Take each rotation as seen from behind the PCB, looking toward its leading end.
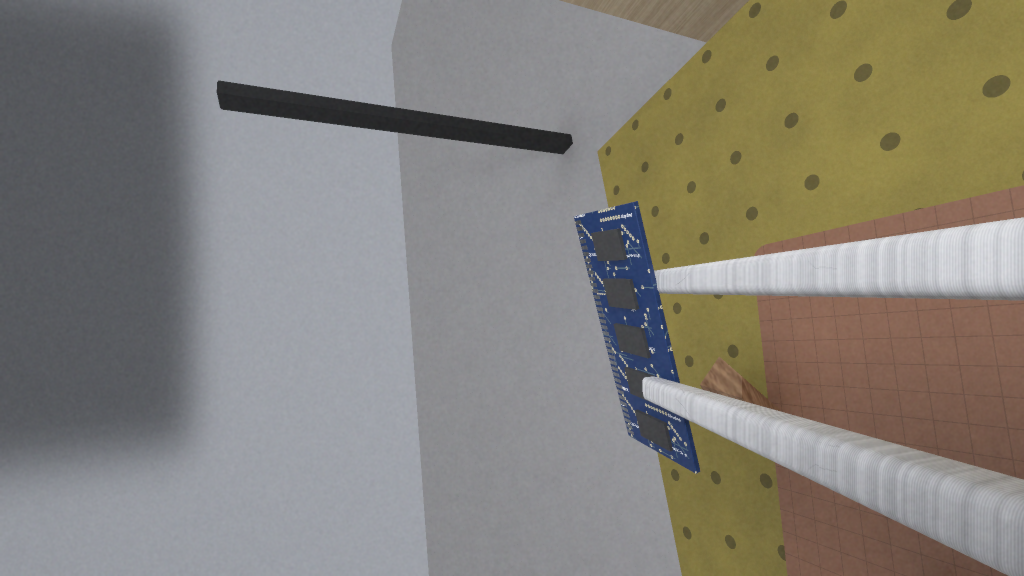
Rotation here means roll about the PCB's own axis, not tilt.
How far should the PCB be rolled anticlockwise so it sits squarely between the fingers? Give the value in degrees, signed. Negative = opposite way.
-17
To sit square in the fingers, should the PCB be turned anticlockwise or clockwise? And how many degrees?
clockwise, 17°
